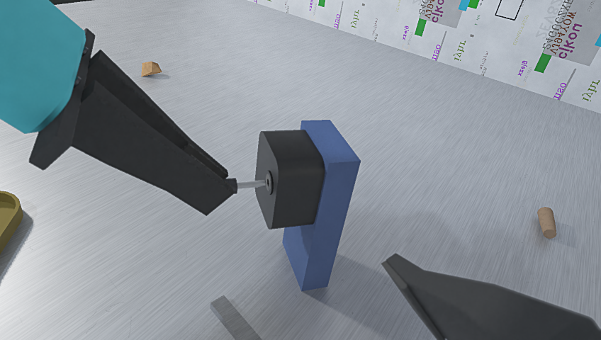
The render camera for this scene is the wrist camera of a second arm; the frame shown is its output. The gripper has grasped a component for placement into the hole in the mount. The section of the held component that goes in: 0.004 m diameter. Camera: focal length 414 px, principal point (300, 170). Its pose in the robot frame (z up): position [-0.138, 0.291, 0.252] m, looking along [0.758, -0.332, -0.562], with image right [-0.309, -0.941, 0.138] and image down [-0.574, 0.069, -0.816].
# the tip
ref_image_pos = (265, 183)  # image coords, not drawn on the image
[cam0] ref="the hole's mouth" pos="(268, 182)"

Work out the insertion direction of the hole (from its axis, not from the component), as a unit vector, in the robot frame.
[0.00, -1.00, 0.00]

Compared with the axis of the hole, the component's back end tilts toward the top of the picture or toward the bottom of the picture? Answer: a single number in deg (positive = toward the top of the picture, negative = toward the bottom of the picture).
-1

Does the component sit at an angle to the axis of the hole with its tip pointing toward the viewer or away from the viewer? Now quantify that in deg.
Unclear from this view: probably between 18° toward and 9° away. I'd look again from closer, or from another side.

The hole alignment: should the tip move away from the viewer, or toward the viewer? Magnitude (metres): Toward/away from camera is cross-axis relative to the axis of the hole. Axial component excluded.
Hard to tell from this view: probably between 0.009 m toward and 0.002 m away. A closer look or another angle would help.
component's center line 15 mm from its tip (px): (240, 185)
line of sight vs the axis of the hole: 75°
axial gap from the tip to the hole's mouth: 0.002 m
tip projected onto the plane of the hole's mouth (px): (268, 182)
